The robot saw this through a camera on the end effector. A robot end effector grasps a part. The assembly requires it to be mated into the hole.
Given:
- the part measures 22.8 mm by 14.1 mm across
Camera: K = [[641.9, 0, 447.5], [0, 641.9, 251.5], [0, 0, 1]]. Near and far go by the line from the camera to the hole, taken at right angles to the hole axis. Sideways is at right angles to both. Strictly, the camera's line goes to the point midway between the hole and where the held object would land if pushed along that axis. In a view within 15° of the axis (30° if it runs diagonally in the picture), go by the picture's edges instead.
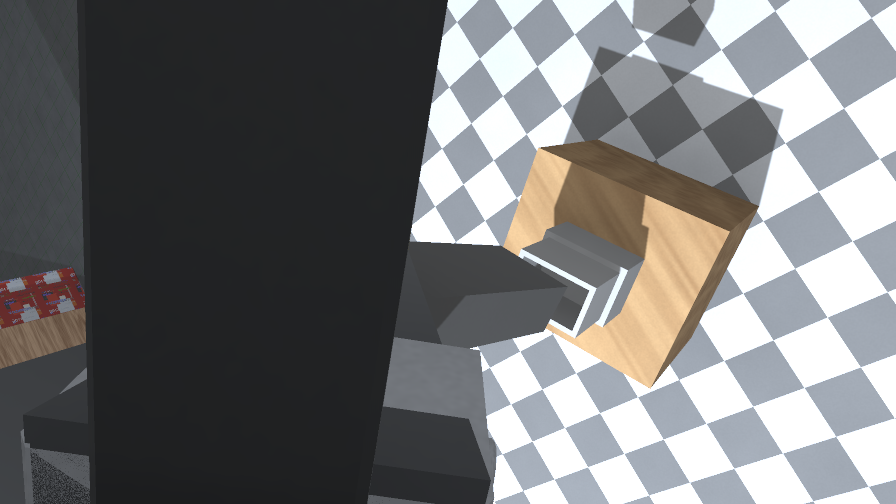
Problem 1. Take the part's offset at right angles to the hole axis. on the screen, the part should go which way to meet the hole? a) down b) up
a

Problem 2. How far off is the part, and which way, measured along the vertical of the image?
5 mm toward the top

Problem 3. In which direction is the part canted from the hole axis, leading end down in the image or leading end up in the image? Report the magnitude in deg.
down, 10°

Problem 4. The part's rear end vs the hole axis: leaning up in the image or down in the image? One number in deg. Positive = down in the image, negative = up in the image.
-10

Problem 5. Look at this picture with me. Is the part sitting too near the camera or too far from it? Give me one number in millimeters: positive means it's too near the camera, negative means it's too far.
+7 mm

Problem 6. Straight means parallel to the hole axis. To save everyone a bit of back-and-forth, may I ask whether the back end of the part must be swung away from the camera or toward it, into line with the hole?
Away

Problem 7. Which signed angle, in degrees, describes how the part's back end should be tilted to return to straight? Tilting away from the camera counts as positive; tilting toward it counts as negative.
+7°

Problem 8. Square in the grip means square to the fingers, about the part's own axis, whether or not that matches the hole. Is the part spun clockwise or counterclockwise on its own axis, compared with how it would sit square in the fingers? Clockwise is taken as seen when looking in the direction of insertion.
clockwise
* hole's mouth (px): x=547, y=293
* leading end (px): x=521, y=287
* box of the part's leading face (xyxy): [479, 245, 567, 331]
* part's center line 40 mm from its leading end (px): x=444, y=293
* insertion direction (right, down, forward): [0.55, -0.19, 0.81]
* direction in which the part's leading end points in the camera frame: [0.53, 0.01, 0.85]
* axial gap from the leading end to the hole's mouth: 24 mm
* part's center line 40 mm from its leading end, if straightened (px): x=441, y=329
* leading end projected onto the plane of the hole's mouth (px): x=557, y=269
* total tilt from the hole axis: 12°
